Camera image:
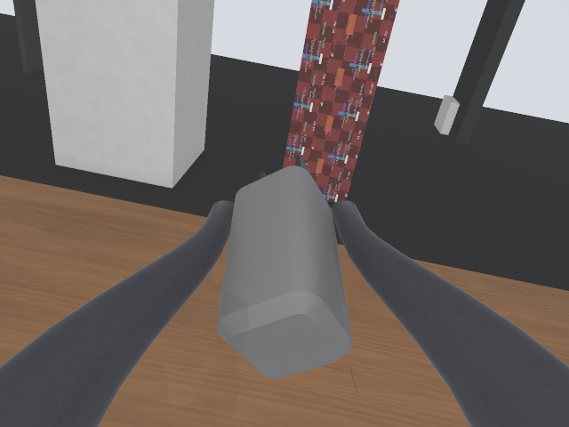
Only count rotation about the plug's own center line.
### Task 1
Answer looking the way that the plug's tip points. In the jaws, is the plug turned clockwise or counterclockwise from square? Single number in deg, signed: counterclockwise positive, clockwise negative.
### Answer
28
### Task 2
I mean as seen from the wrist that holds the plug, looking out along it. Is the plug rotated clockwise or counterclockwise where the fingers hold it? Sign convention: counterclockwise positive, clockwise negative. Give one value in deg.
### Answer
28
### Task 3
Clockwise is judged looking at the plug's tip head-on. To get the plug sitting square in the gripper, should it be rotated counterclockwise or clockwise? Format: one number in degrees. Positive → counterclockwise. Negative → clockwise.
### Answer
28
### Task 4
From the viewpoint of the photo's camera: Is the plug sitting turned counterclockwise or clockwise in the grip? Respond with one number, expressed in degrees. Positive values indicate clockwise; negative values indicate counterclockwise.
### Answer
-28
